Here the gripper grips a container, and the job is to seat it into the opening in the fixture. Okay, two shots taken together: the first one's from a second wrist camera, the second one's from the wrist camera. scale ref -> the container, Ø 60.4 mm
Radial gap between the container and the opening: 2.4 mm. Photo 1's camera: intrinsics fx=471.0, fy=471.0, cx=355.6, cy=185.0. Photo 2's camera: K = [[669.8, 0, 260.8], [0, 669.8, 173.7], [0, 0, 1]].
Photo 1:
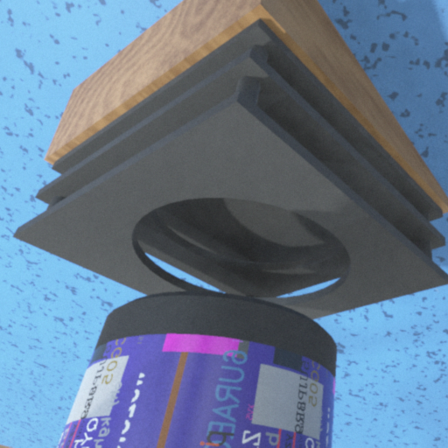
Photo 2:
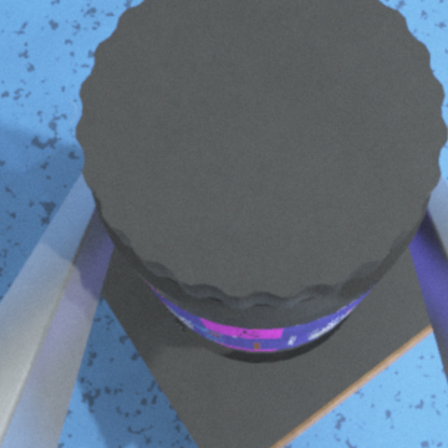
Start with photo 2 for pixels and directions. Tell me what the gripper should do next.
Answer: It's lined up and straight, so slide it straight in.
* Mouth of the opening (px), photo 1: x=244, y=261
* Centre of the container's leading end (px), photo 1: x=226, y=336
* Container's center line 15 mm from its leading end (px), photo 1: x=214, y=395
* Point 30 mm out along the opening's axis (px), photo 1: x=224, y=361
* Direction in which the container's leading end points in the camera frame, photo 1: [0.03, -0.79, 0.62]
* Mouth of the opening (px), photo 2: x=260, y=252
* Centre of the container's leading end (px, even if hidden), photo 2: x=260, y=239
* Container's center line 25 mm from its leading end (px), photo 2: x=261, y=213
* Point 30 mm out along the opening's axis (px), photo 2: x=260, y=227
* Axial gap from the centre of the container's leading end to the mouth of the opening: 24 mm
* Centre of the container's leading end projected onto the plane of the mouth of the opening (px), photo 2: x=260, y=257
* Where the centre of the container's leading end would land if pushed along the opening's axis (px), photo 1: x=242, y=258
